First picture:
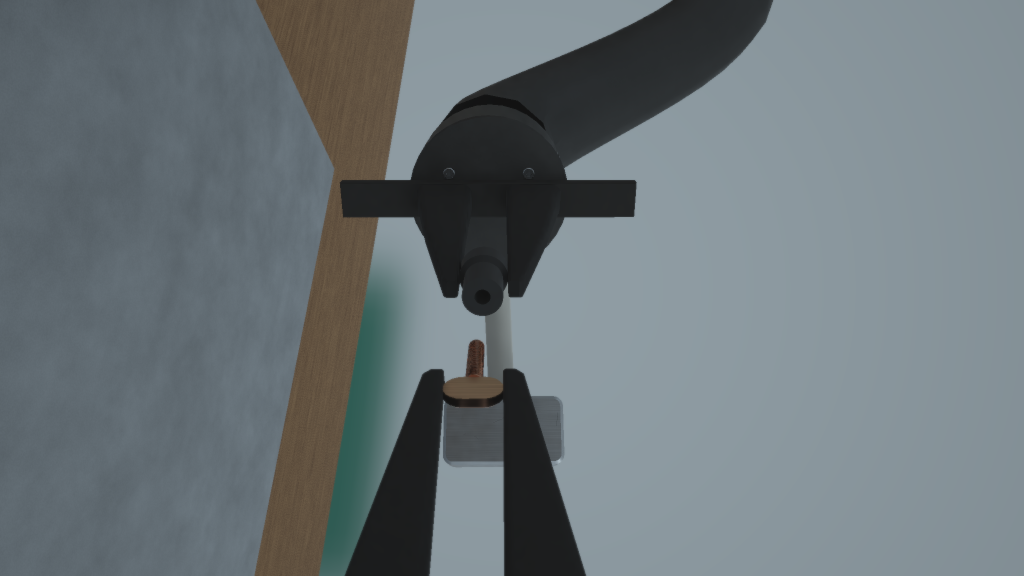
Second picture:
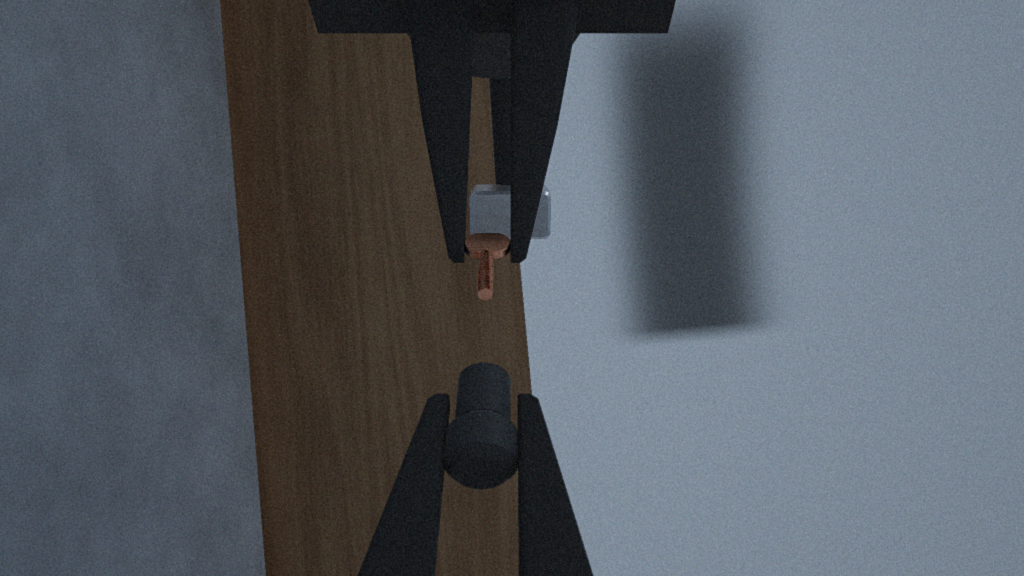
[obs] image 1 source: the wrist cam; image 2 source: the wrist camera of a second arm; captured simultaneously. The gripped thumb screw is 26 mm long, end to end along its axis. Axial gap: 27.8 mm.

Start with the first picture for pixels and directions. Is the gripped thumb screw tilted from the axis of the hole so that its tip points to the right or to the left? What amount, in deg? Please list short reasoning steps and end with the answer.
Tip at x=476, y=346
20 mm back along its center line: x=473, y=389
If it were straight, that would be at x=473, y=389
The difference has a component of 0.0 px to the left
At about 4.68 px/mm, that's 0.0 / 4.68 = 0.0 mm
Its rear end leans asin(0.0 / 20) = 0° that way
Answer: 0 degrees
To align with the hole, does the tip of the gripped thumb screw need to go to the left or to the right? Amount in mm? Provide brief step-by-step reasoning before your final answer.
Tip at x=476, y=346, hole at x=482, y=297
Gap along the axis ≈ 27.8 mm
Pushed straight in, it lands at x=480, y=300
Its miss has a component of 2.2 px to the left
Scale that way ≈ 3.58 px/mm
Offset = 2.2 / 3.58 = 0.6 mm
Answer: Right, 0.6 mm
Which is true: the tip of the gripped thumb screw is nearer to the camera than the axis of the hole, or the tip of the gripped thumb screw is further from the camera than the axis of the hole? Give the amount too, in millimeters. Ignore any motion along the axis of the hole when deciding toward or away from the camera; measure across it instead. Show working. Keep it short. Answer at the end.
The first picture: tip at x=476, y=346, hole at x=482, y=297
The second picture: tip at x=485, y=294, hole at x=484, y=380
Let g be the gap along the axis, d the offset away from the first picture's camera, and s the offset to the right in the first picture
s ≈ -0.6 mm
In the first picture it looks 12.0 mm out along the axis: 0.39 g + 0.92 d = 12.0
In the second picture it looks 21.5 mm out along the axis: 0.75 g + 0.66 d + 0.09 s = 21.5
Solving: g = 27.5 mm, d = 1.4 mm
Answer: Further, 1.4 mm
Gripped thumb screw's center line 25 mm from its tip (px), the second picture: x=487, y=236
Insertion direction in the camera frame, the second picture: [0.00, 0.65, -0.76]
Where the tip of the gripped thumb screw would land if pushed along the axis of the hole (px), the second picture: x=481, y=377
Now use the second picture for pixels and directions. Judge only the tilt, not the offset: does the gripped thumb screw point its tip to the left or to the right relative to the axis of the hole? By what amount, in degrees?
0 degrees
